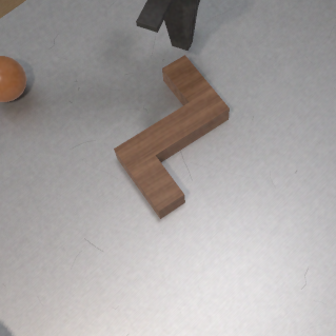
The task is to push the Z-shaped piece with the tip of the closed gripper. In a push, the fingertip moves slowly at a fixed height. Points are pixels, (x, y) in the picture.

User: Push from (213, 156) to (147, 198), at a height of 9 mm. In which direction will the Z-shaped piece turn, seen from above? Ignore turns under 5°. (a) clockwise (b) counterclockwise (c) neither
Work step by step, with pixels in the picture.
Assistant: In the picture, it goes mostly left.
The center of mass is at (173, 133).
The push's line passes below the center of mass.
Pushing left, below the center of mass, turns it clockwise.
Answer: a
